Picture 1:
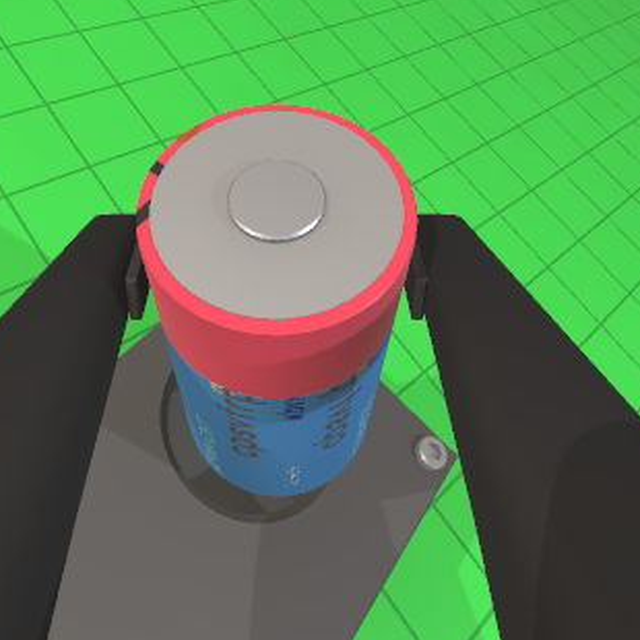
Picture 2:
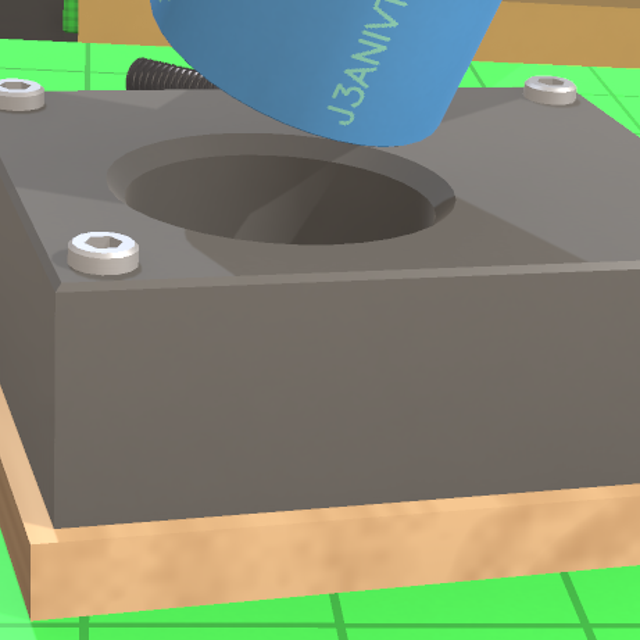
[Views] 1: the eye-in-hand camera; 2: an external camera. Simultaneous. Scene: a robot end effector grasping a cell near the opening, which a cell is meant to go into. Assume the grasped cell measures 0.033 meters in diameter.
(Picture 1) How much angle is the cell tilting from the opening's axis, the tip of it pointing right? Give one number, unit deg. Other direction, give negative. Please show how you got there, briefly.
Tip at [278, 400]
50 mm back along its center line: [277, 253]
If it were straight, that would be at [416, 260]
The difference has a component of 131.1 px left
At about 7.03 px/mm, that's 131.1 / 7.03 = 18.6 mm
Its back end leans asin(18.6 / 50) = 22° that way, so its tip points right
=> +22
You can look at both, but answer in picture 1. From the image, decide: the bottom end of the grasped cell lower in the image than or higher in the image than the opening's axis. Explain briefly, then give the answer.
Tip at [278, 400], opening at [253, 419]
Gap along the axis ≈ 13.8 mm
Pushed straight in, it lands at [252, 426]
Its miss has a component of 7.1 px down in the image
Scale that way ≈ 5.09 px/mm
Offset = 7.1 / 5.09 = 1.4 mm
=> lower
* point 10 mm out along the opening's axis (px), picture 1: [271, 400]
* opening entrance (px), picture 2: [282, 184]
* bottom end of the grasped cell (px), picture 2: [298, 55]
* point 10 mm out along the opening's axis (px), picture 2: [287, 93]
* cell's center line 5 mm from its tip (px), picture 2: [316, 15]
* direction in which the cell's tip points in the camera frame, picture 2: [-0.40, 0.72, 0.56]
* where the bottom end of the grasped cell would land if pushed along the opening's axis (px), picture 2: [290, 182]
